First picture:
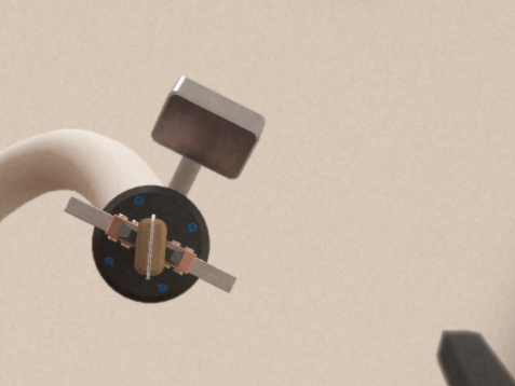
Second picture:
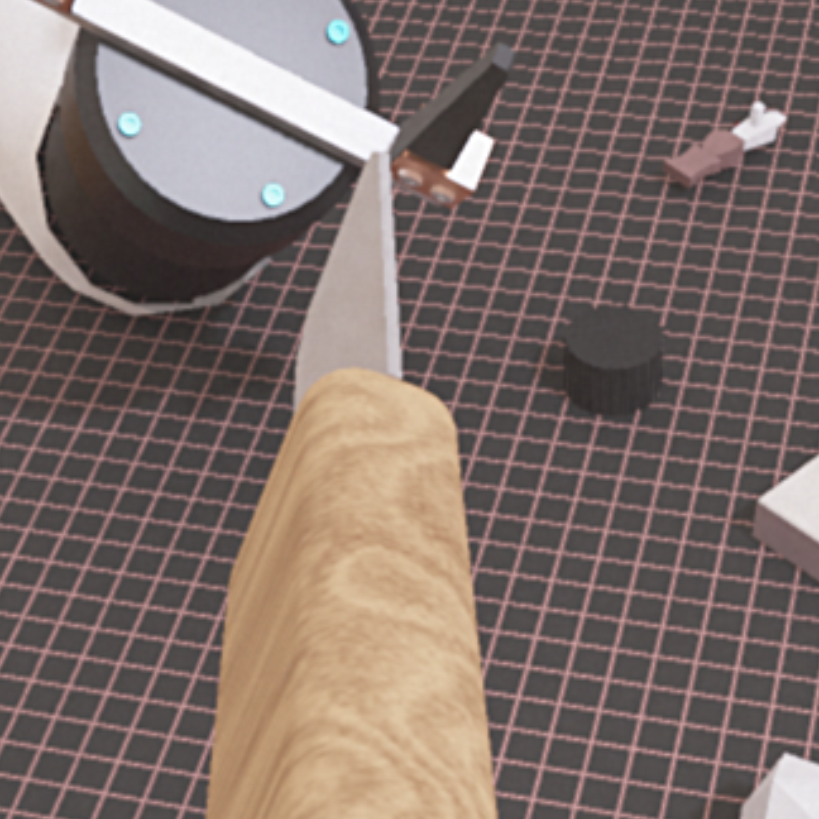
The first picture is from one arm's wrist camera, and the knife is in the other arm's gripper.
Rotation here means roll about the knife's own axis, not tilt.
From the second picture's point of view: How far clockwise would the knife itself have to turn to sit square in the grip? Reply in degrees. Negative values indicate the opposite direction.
-21
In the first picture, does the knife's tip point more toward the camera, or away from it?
toward
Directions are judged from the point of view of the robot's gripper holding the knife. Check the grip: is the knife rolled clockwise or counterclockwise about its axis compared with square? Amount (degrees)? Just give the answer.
21° clockwise
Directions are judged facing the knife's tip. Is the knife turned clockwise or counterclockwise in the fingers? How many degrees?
21° counterclockwise
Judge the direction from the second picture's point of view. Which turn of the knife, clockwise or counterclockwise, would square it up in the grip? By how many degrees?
21° counterclockwise
